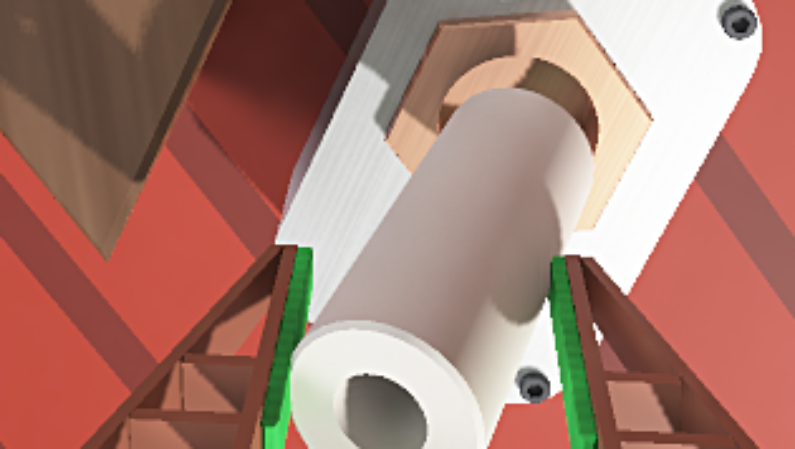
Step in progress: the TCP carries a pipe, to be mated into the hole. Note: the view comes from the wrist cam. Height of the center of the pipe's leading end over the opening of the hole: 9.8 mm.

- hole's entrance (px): [517, 131]
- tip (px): [517, 158]
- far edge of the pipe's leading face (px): [526, 226]
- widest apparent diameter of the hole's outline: 162 px
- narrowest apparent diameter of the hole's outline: 147 px
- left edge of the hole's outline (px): [437, 140]
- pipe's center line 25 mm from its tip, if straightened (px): [530, 256]
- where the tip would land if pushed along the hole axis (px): [512, 126]
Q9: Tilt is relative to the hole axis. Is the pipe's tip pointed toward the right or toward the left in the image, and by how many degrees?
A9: Toward the right, 18°
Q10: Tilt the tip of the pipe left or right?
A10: Left
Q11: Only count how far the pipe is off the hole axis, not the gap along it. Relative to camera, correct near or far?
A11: Far
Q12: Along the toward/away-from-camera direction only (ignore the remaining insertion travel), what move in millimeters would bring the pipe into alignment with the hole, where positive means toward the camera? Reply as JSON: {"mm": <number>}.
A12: {"mm": -0.7}
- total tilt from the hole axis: 18 deg
